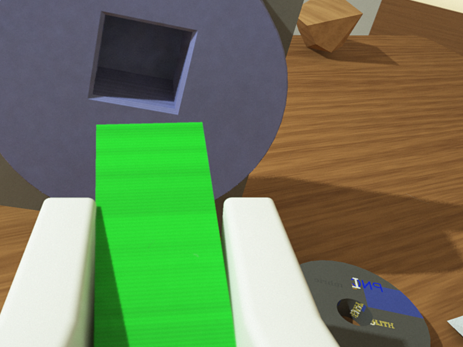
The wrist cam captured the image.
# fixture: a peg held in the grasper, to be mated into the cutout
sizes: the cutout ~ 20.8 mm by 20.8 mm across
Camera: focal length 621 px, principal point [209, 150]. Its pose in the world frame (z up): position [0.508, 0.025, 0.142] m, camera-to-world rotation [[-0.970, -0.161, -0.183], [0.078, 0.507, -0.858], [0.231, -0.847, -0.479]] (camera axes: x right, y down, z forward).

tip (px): [149, 158]
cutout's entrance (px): [141, 65]
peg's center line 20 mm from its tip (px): [155, 241]
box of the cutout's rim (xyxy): [92, 15, 192, 110]
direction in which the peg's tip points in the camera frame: [-0.12, -0.73, 0.67]
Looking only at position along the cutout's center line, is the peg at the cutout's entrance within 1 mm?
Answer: no
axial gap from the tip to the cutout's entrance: 33.0 mm
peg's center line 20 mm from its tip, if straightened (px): [148, 218]
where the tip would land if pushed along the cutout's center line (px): [150, 89]
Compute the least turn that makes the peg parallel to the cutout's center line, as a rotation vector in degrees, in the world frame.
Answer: [16, 0, -6]
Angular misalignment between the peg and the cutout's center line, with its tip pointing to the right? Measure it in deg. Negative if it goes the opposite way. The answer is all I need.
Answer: -3.6
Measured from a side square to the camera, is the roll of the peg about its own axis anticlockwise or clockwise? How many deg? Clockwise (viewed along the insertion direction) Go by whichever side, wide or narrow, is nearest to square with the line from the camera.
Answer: 3.2° clockwise
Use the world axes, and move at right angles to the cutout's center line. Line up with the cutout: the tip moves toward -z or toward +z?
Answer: +z
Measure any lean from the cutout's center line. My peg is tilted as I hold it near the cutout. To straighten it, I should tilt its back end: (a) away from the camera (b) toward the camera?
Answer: b
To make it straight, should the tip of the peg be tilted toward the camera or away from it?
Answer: The tip should be tilted 16.6° away from the camera.
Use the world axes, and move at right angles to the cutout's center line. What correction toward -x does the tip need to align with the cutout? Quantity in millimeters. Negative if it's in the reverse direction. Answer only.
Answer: -3.2
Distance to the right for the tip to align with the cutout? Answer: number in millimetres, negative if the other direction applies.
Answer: -2.2
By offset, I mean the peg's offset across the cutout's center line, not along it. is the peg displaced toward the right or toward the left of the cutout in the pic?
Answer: toward the right
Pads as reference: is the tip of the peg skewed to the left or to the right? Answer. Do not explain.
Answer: left
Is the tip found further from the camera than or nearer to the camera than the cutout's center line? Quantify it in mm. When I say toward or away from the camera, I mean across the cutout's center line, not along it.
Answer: 6.2 mm further
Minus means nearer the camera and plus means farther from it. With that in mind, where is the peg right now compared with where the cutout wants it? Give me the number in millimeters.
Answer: +6.2 mm
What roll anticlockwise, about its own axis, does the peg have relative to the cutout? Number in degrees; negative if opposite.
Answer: 10.4
